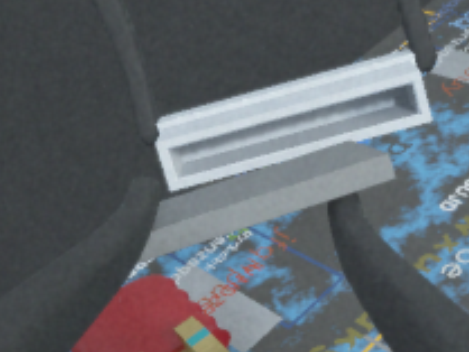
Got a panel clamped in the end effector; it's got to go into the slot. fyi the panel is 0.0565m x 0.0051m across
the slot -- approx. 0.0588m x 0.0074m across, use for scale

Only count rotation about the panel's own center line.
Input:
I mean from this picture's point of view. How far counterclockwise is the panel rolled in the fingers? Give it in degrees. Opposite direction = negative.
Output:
21

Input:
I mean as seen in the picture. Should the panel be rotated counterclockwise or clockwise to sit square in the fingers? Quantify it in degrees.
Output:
21° clockwise

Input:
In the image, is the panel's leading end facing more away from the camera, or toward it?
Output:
away

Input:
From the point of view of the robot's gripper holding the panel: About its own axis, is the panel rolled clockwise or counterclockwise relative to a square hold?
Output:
counterclockwise
